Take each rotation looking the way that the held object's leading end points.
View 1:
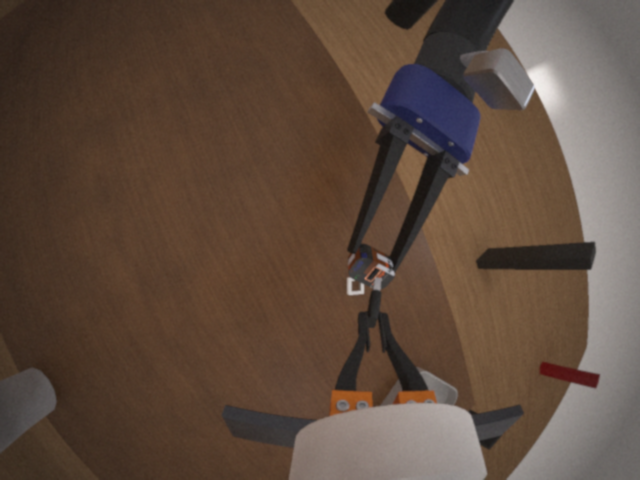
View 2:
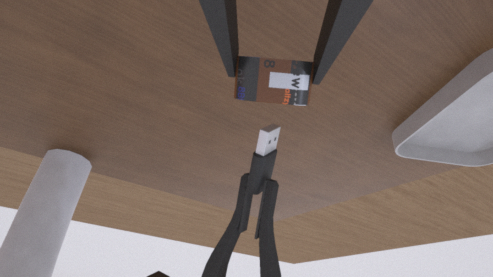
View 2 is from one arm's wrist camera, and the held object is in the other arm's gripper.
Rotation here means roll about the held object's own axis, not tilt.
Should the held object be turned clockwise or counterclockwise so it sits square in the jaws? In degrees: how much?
Clockwise, 1.4°
